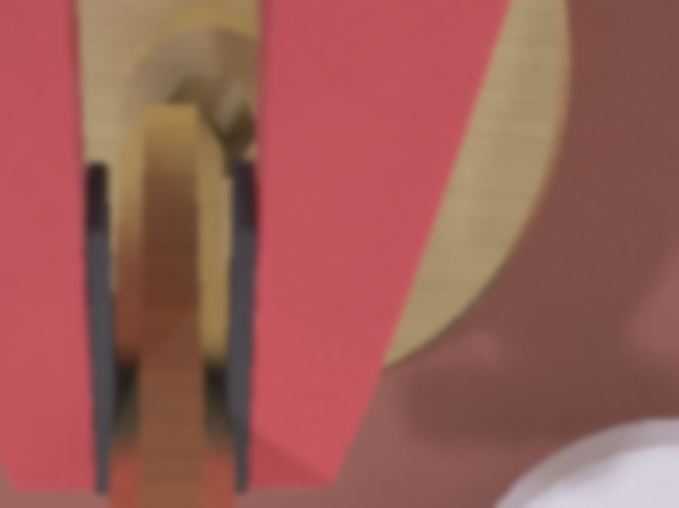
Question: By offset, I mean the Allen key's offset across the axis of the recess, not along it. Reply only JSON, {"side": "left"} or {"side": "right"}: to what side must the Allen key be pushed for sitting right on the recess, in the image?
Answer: {"side": "right"}

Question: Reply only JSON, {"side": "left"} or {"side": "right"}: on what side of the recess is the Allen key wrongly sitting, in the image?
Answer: {"side": "left"}

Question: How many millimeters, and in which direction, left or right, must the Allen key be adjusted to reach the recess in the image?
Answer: 3.0 mm, right

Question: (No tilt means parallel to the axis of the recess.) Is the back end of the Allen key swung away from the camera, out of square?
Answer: Yes

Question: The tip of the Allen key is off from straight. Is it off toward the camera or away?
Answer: toward

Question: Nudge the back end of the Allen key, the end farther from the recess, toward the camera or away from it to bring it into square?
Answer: Toward the camera

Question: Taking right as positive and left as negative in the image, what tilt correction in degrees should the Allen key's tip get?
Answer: 7°

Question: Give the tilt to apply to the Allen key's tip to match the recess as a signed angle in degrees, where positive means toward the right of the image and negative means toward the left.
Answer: +7°

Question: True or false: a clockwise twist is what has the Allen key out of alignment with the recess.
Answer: False

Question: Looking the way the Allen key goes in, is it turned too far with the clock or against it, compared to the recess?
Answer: Against it

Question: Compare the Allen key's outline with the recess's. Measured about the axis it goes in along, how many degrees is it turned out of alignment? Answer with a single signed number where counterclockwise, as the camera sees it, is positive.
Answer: +4 degrees
